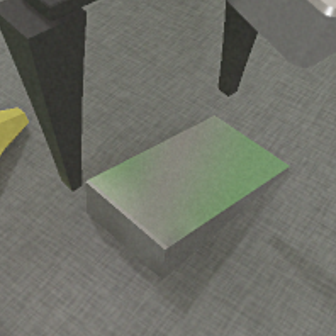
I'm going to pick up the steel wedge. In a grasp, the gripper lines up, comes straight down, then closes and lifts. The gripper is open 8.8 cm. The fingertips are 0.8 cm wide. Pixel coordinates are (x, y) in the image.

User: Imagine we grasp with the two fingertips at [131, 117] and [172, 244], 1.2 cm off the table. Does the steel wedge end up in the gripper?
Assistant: No.
